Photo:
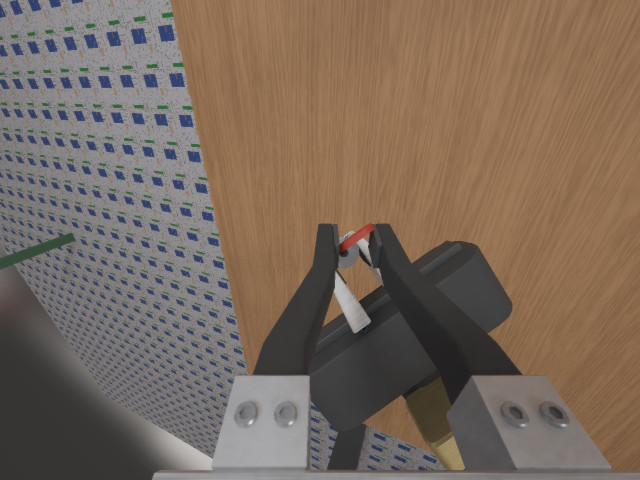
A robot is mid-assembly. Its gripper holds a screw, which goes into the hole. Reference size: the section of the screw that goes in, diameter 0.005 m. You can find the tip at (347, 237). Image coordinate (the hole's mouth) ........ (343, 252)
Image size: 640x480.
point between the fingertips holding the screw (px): (353, 235)
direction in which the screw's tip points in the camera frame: [0.00, -0.01, 1.00]
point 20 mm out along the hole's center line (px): (347, 255)
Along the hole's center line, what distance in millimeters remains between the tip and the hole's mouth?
Can't tell exactly from nearly end-on: about 0 to 12 mm. A side view would settle it.
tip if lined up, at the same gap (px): (343, 252)
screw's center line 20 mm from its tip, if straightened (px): (351, 237)
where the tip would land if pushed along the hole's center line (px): (347, 237)
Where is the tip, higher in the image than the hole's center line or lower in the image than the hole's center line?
higher
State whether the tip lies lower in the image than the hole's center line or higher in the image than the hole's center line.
higher
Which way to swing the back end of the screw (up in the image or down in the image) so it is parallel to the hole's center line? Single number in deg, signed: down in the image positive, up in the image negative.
0
